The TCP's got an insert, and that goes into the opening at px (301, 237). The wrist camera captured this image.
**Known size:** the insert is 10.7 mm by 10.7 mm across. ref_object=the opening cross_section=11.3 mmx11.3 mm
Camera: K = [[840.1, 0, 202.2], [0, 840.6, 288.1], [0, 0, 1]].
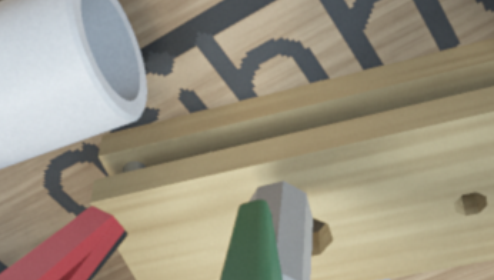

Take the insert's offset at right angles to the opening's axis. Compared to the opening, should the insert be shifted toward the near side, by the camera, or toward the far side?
Toward the far side, 16 mm.
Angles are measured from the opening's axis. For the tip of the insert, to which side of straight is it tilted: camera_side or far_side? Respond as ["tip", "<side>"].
["tip", "far_side"]
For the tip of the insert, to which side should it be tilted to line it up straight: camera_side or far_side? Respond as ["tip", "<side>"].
["tip", "camera_side"]
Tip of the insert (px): [278, 211]
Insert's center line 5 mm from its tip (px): [277, 225]
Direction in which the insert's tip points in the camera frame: [0.12, -0.53, 0.84]
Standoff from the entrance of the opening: 9 mm
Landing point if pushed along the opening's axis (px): [277, 175]
